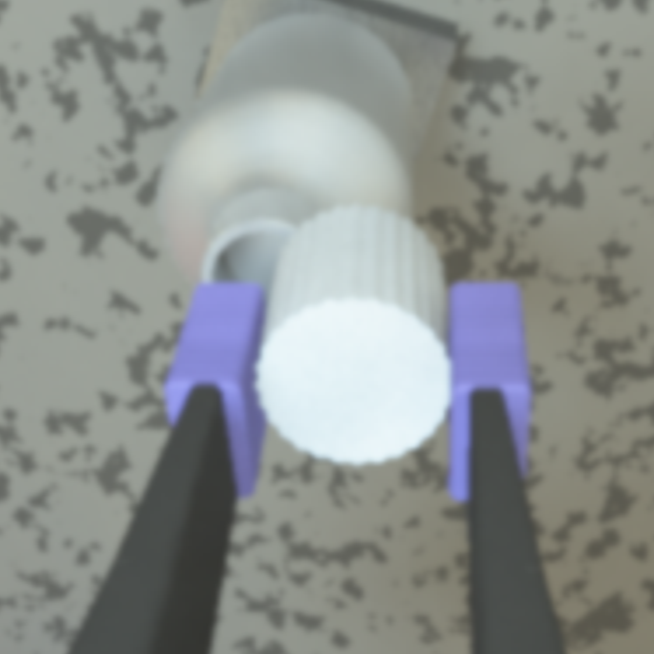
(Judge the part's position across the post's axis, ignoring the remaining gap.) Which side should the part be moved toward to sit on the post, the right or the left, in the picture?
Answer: left

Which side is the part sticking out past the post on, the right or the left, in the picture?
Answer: right

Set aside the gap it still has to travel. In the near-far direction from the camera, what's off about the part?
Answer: It's too near the camera.
